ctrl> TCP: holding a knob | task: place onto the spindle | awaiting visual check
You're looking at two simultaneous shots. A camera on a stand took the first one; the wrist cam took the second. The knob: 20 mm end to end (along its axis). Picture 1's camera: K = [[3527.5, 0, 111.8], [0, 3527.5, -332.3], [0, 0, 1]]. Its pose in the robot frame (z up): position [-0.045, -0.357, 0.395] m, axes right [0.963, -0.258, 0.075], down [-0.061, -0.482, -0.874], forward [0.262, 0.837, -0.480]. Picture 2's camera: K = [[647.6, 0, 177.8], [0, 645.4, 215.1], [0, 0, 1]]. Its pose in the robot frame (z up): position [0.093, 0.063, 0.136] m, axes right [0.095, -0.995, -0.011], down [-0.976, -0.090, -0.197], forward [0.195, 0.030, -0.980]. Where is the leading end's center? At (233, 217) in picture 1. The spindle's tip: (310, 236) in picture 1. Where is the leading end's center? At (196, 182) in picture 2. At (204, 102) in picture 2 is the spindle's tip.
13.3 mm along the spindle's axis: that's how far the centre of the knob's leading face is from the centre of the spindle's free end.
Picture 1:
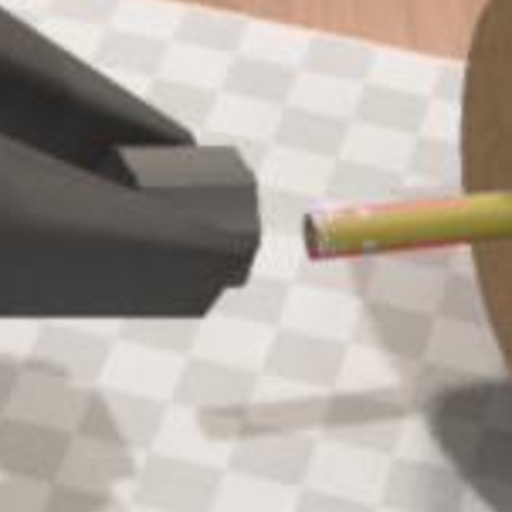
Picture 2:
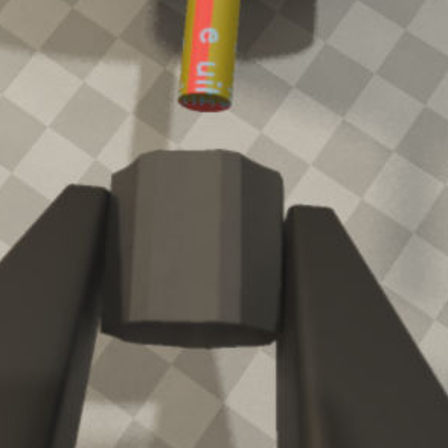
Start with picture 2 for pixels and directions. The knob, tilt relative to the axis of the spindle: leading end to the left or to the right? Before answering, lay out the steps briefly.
Leading end at (196, 182)
20 mm back along its center line: (192, 335)
If it were straight, that would be at (182, 336)
The difference has a component of 9.4 px to the right
At about 8.12 px/mm, that's 9.4 / 8.12 = 1.2 mm
Its rear end leans asin(1.2 / 20) = 3° that way, so its leading end points to the left
Answer: left
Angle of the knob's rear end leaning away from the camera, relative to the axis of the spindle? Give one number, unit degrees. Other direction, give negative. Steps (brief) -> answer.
If it were straight, the knob would be seen about 76° from end-on
It's seen about 68° from end-on
Its rear end leans 76 - 68 = 8° nearer to the camera, so its leading end points further from the camera
Answer: -8
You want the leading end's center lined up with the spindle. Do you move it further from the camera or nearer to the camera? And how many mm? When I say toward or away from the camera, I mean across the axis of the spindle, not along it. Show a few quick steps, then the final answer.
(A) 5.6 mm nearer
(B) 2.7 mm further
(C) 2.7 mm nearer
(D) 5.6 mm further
Picture 2: leading end at (196, 182), spindle at (204, 102)
Picture 1: leading end at (233, 217), spindle at (310, 236)
Let g be the gap along the axis, d the offset away from picture 2's camera, and s the offset to the right in picture 2
s ≈ 0.0 mm
In picture 2 it looks 10.4 mm out along the axis: 0.93 g + 0.36 d = 10.4
In picture 1 it looks -4.3 mm across the axis (down is positive): 0.77 d + 0.64 s = -4.3
Solving: g = 13.3 mm, d = -5.6 mm
Answer: D
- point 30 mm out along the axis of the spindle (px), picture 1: (129, 256)
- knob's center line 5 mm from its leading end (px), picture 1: (204, 218)
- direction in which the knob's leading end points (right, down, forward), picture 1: [0.93, 0.03, 0.37]
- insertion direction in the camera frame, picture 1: [0.96, -0.06, 0.26]
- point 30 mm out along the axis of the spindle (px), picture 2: (185, 311)
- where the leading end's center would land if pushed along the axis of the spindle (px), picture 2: (205, 87)
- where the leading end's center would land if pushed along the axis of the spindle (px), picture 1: (313, 208)
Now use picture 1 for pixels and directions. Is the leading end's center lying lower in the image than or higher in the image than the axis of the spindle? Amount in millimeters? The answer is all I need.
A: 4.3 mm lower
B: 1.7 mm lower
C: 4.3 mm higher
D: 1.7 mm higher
C
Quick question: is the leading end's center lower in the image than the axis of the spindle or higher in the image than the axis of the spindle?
higher
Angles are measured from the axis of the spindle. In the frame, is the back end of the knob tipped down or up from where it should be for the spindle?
up
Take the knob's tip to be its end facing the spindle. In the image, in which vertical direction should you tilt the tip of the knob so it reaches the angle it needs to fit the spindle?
Up
